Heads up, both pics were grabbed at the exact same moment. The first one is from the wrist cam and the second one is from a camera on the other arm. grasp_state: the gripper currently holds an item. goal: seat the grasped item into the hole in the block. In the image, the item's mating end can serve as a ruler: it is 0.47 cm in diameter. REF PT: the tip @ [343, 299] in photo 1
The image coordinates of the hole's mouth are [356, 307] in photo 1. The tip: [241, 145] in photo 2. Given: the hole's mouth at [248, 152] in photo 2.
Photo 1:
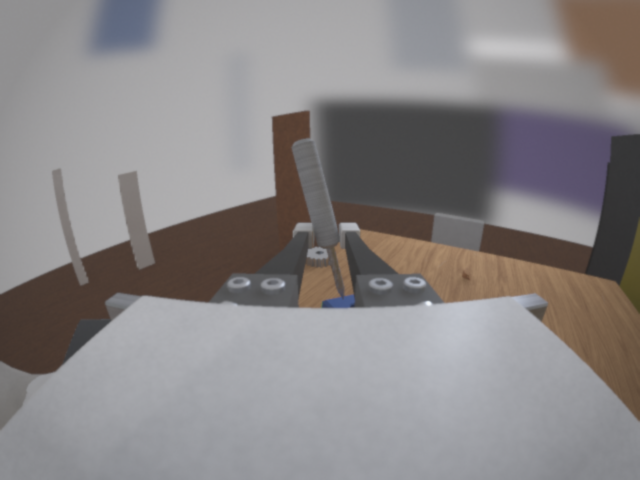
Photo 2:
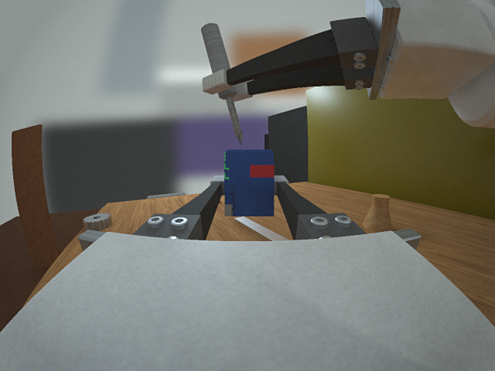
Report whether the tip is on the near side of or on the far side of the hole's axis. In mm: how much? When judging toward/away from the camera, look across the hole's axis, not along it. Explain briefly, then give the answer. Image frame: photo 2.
Photo 2: tip at [241, 145], hole at [248, 152]
Photo 1: tip at [343, 299], hole at [356, 307]
Let g be the gap along the axis, d the offset away from photo 2's camera, and s the offset to the right in photo 2
s ≈ -4.8 mm
In photo 2 it looks 5.1 mm out along the axis: 0.99 g - 0.16 d = 5.1
In photo 1 it looks -8.2 mm across the axis (right is positive): 0.72 d + 0.69 s = -8.2
Solving: g = 4.1 mm, d = -6.8 mm
So: Near side, 6.8 mm

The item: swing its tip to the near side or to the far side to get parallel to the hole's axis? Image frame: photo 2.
Near side

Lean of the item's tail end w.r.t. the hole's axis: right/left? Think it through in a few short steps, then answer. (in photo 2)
Tip at [241, 145]
50 mm back along its center line: [222, 74]
If it were straight, that would be at [241, 79]
The difference has a component of 18.1 px left
At about 1.44 px/mm, that's 18.1 / 1.44 = 12.6 mm
Its tail end leans asin(12.6 / 50) = 15° that way, so its tip points right
So: Left

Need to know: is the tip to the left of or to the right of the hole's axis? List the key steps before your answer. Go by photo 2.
Tip at [241, 145], hole at [248, 152]
Gap along the axis ≈ 4.1 mm
Pushed straight in, it lands at [241, 151]
Its miss has a component of 7.0 px left
Scale that way ≈ 1.47 px/mm
Offset = 7.0 / 1.47 = 4.8 mm
So: Left
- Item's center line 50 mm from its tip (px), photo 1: [322, 215]
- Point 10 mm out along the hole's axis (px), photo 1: [359, 292]
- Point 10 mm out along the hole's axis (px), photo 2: [248, 138]
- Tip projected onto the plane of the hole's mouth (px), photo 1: [342, 305]

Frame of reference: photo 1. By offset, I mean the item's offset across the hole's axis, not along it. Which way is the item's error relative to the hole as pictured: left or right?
Left

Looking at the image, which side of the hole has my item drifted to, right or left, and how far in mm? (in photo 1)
Left, 8.2 mm
